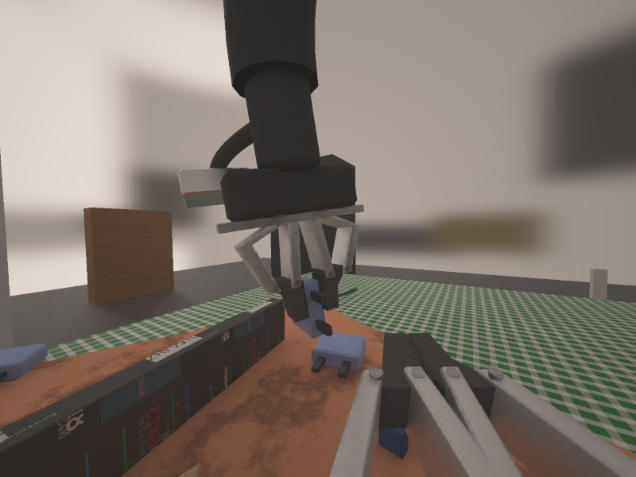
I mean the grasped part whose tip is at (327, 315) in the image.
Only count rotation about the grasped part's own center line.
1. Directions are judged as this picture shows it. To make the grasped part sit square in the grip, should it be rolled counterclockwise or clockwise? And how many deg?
0 degrees
